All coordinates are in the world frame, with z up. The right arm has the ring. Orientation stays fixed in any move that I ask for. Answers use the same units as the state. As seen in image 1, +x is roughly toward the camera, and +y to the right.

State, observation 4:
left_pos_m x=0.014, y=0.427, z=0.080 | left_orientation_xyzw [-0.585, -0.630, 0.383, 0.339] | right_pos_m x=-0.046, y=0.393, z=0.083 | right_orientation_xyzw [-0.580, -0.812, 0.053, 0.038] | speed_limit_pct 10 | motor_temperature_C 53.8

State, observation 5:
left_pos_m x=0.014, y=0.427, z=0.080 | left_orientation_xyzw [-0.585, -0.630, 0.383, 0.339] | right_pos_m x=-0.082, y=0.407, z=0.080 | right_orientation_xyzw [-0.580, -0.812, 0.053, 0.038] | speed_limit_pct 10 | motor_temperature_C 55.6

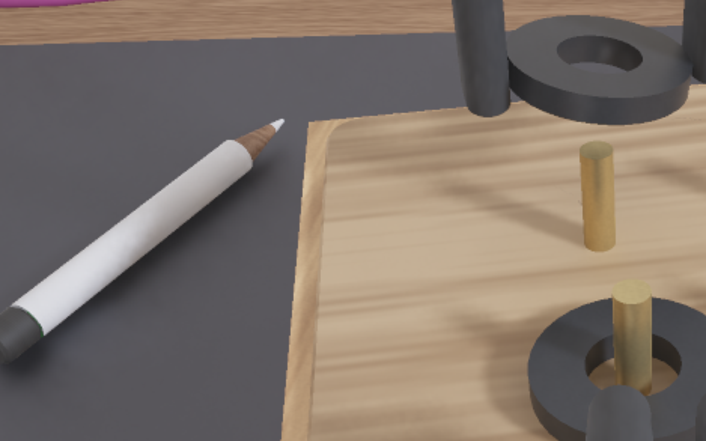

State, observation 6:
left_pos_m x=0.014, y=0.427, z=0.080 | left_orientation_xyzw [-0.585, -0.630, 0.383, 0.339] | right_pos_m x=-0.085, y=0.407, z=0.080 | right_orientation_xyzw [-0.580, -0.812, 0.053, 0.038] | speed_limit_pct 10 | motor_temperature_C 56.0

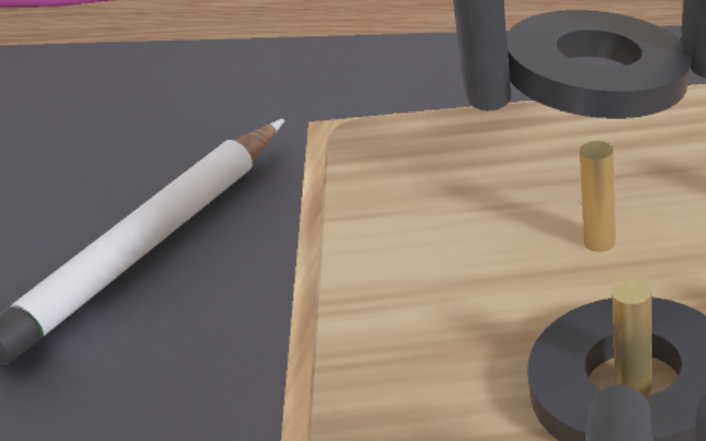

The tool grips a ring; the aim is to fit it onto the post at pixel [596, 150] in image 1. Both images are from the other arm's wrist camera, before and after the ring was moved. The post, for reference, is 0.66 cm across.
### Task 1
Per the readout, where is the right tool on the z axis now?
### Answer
0.080
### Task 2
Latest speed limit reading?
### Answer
10%
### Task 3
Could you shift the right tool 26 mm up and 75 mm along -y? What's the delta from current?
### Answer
x=0.000, y=-0.075, z=0.026
